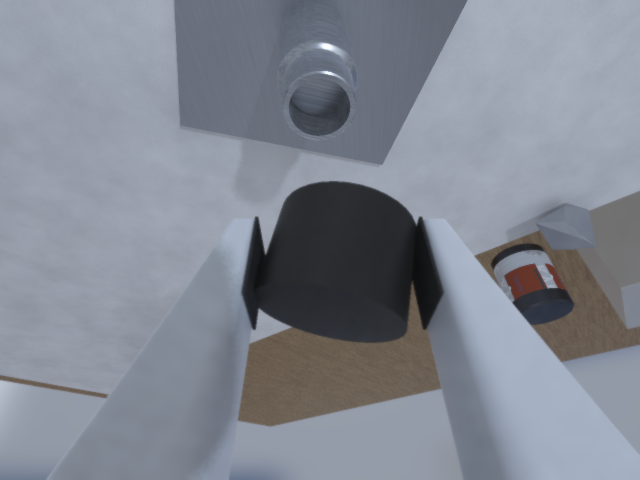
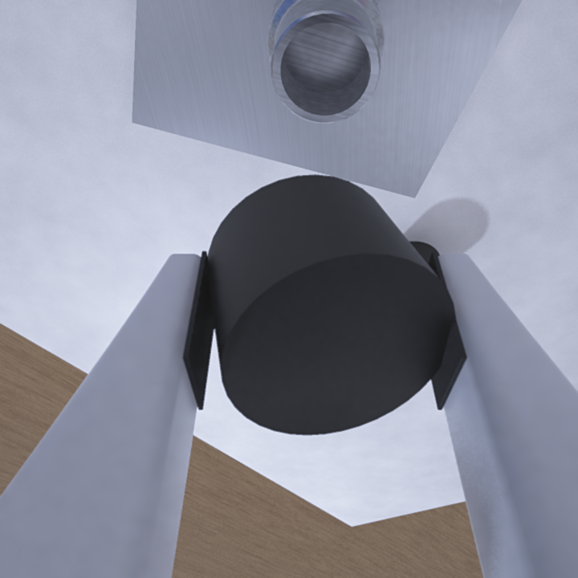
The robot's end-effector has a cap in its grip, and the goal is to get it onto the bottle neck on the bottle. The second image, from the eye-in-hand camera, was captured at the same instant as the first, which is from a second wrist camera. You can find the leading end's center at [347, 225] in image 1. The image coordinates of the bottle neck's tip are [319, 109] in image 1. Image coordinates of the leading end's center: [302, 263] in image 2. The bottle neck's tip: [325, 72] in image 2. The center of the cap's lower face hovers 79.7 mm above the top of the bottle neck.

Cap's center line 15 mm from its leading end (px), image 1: [337, 270]
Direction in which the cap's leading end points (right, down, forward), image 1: [0.22, -0.84, 0.49]
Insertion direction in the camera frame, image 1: [-0.05, -0.78, 0.62]
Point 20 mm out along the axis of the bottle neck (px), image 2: [325, 98]
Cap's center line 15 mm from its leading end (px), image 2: [320, 306]
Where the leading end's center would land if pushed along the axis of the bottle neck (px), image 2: [309, 102]
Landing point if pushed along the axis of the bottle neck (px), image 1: [330, 88]
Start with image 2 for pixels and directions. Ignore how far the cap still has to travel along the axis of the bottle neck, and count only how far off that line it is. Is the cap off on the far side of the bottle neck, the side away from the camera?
Yes
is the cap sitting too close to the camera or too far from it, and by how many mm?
too far from the camera, 9.8 mm
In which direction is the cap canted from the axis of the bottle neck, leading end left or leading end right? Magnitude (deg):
Left, 15.3 degrees
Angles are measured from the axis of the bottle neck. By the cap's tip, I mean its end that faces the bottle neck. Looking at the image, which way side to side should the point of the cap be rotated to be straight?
Right
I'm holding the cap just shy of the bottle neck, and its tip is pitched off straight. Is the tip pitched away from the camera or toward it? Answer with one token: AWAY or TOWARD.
AWAY
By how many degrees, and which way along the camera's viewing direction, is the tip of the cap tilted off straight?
7.9° away from the camera
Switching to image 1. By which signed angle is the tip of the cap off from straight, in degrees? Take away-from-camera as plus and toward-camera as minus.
-6.4°
